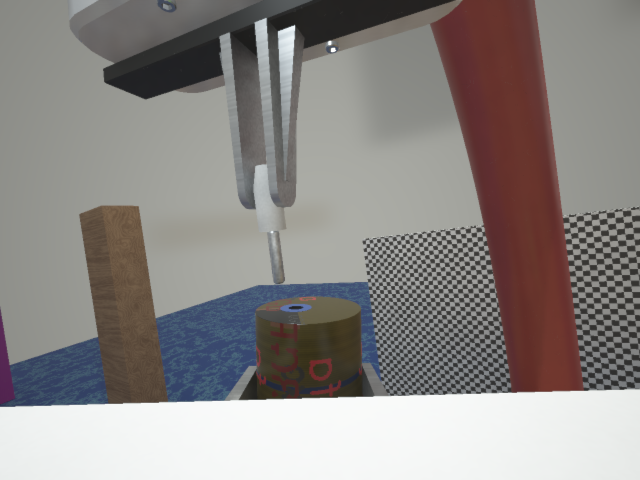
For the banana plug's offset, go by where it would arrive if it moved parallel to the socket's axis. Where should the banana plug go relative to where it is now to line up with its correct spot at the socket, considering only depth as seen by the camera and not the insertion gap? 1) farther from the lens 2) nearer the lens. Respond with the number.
2

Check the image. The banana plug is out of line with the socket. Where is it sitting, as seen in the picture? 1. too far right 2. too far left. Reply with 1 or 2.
2

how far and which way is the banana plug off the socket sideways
5.1 mm left

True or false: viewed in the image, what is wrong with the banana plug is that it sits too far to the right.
False

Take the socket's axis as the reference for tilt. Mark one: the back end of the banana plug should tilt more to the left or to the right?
right

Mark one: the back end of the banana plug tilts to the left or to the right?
left

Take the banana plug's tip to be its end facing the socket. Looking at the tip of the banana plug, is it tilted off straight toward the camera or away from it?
Away
